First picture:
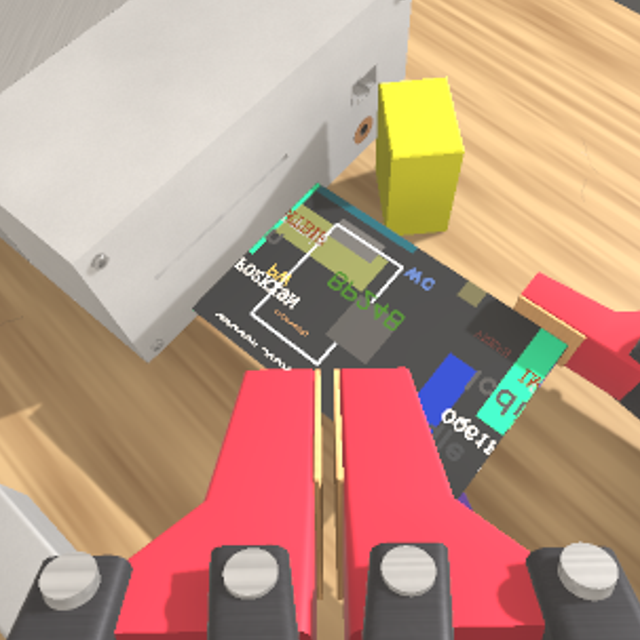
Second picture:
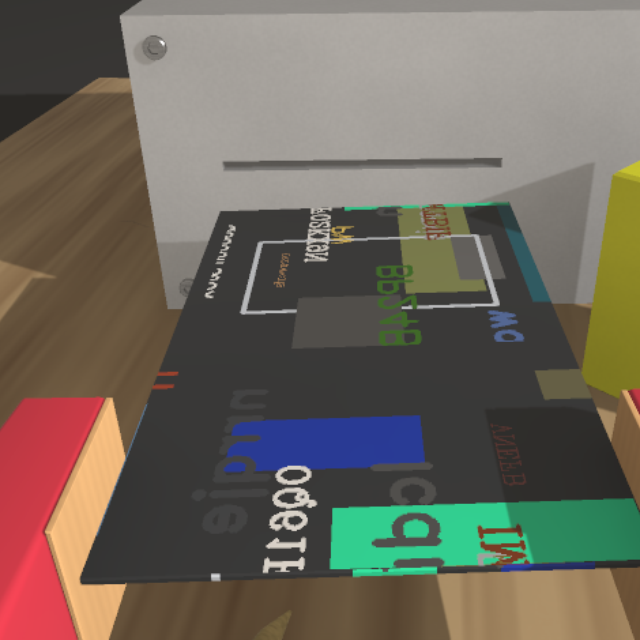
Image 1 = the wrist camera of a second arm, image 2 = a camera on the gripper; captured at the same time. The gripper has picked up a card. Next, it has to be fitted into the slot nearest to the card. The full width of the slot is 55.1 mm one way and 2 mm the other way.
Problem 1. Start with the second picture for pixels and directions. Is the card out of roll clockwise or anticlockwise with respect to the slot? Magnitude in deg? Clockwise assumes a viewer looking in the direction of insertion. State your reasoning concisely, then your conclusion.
Across its tip, its midline runs from (228, 212) to (501, 203)
Matched to the slot, that would run from (227, 210) to (501, 206)
So it's rolled about 1° anticlockwise
Answer: Anticlockwise, 1°
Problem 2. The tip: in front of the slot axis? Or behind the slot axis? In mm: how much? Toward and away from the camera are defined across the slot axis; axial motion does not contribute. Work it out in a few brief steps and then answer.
The second picture: tip at (364, 208), slot at (362, 164)
The first picture: tip at (257, 243), slot at (224, 214)
Let g be the gap along the axis, d the offset away from the second picture's camera, and s the offset to the right in the second picture
s ≈ 0.3 mm
In the second picture it looks 8.1 mm out along the axis: 0.34 g + 0.94 d = 8.1
In the first picture it looks 12.2 mm out along the axis: 0.86 g + 0.47 d + 0.19 s = 12.2
Solving: g = 11.7 mm, d = 4.4 mm
Answer: Behind, 4.4 mm
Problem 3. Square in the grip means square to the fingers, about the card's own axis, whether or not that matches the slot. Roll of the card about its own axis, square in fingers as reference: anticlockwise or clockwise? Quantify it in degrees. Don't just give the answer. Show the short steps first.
Across its tip, its midline runs from (228, 212) to (501, 203)
Square in the fingers, that would run from (227, 210) to (501, 206)
So it's rolled about 1° anticlockwise
Answer: Anticlockwise, 1°
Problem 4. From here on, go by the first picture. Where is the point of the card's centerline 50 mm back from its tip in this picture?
(395, 341)
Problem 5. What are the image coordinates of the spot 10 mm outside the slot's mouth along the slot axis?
(249, 232)
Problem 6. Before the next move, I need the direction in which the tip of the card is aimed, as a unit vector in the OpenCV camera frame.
[-0.77, -0.55, 0.32]
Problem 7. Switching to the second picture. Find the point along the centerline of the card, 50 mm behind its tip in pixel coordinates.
(366, 357)
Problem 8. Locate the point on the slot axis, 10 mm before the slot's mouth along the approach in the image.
(362, 183)
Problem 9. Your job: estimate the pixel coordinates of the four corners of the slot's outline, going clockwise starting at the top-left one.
(224, 161), (500, 157), (499, 167), (225, 170)
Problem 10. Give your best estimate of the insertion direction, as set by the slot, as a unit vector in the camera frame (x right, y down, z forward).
[-0.01, -0.51, 0.86]
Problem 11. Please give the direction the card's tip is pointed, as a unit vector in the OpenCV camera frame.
[-0.01, -0.51, 0.86]
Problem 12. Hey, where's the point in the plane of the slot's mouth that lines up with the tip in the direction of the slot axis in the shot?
(364, 185)
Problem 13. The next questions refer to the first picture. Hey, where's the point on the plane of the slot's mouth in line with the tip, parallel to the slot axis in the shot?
(228, 222)
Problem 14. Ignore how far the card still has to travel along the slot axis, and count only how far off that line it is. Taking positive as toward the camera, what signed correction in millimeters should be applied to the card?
+4.2 mm
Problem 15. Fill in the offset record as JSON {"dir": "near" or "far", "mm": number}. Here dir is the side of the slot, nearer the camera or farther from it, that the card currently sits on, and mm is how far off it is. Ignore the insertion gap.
{"dir": "far", "mm": 4.2}
